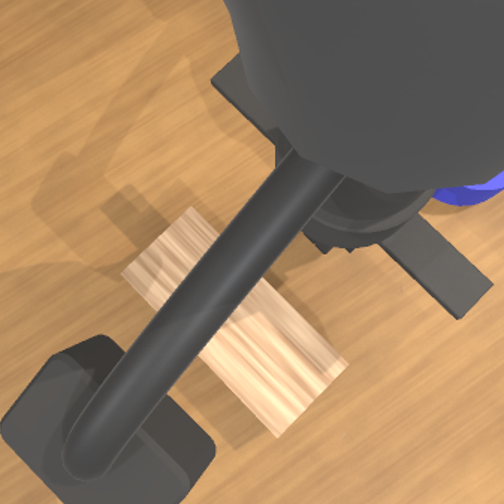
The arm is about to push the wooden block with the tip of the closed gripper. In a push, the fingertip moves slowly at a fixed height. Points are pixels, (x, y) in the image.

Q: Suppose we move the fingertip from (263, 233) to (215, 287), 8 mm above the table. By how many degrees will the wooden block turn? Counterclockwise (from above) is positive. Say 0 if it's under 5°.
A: 21
